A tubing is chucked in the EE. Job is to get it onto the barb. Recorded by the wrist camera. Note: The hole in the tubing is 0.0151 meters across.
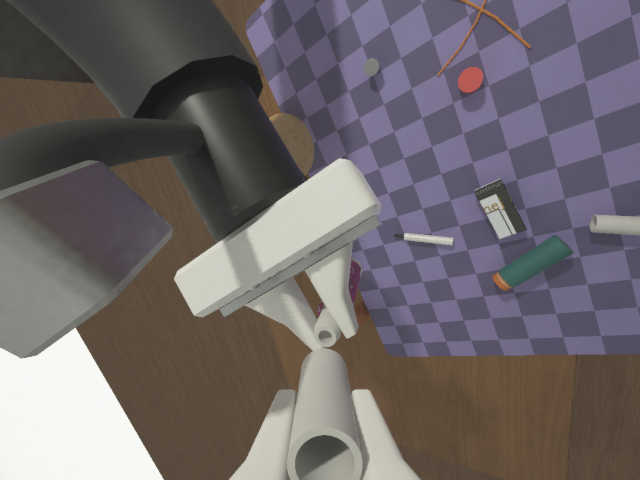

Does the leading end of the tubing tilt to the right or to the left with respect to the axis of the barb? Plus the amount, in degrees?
Left, 8°
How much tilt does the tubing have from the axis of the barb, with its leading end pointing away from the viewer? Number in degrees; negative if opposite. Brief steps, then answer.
Leading end at (323, 370)
30 mm back along its center line: (324, 417)
If it were straight, that would be at (305, 431)
The difference has a component of 17.3 px toward the viewer
At about 2.53 px/mm, that's 17.3 / 2.53 = 6.8 mm
Its tail end leans asin(6.8 / 30) = 13° that way, so its leading end points away from the viewer
Final answer: 13
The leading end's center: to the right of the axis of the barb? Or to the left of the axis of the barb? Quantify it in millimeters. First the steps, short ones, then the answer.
Leading end at (323, 370), barb at (325, 336)
Gap along the axis ≈ 25.5 mm
Pushed straight on, it lands at (334, 337)
Its miss has a component of 8.7 px to the right
Scale that way ≈ 1.98 px/mm
Offset = 8.7 / 1.98 = 4.4 mm
Final answer: Right, 4.4 mm
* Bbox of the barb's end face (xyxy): [314, 326, 336, 347]
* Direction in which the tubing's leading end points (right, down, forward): [0.01, -0.03, 1.00]
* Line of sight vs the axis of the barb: 33°
